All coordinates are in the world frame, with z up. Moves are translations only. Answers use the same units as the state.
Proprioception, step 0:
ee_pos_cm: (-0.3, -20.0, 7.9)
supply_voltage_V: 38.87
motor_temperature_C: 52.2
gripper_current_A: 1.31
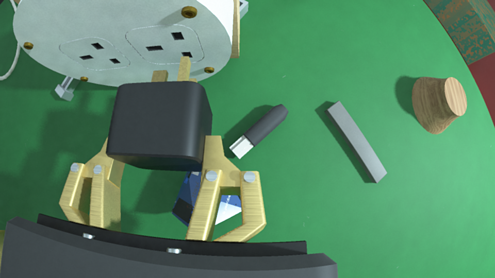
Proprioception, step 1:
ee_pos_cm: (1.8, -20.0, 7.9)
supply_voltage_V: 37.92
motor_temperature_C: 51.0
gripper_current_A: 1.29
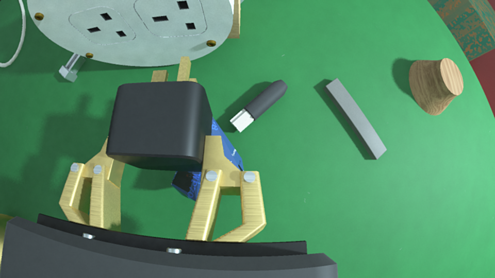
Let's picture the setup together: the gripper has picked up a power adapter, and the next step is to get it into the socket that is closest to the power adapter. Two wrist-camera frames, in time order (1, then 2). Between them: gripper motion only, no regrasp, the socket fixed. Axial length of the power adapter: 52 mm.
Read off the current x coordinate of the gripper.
1.8

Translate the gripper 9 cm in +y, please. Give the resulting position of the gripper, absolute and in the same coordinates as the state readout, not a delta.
(1.8, -11.0, 7.9)

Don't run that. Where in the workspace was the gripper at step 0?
(-0.3, -20.0, 7.9)
